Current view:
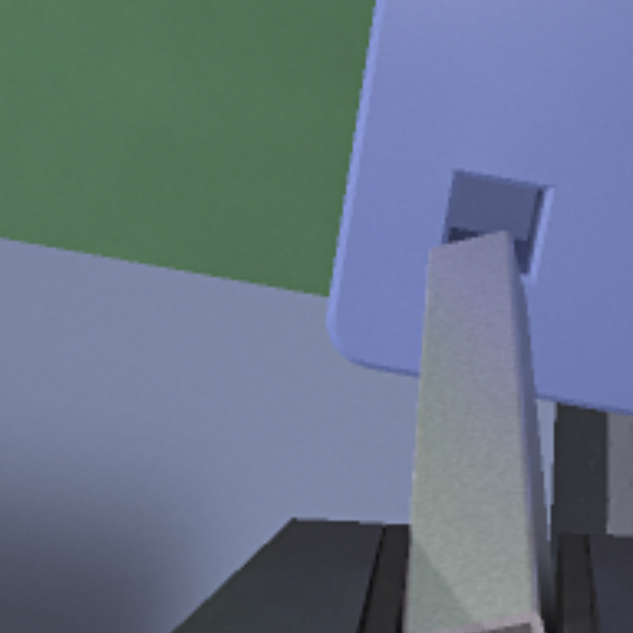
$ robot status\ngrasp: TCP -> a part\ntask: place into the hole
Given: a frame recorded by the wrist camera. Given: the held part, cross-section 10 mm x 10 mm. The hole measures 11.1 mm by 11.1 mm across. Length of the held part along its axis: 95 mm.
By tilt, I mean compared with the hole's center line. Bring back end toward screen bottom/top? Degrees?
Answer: Toward screen top, 3°
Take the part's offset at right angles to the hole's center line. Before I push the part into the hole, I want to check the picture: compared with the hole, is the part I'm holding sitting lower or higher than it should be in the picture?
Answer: lower
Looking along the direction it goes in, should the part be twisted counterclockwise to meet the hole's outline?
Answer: No.
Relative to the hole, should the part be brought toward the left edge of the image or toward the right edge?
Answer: It should be brought toward the right edge.
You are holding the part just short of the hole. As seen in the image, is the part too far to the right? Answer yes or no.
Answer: No
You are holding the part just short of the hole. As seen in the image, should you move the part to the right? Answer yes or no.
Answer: Yes
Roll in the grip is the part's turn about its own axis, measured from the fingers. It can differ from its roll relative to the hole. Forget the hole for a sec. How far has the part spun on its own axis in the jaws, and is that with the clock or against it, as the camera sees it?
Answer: 16 degrees against the clock
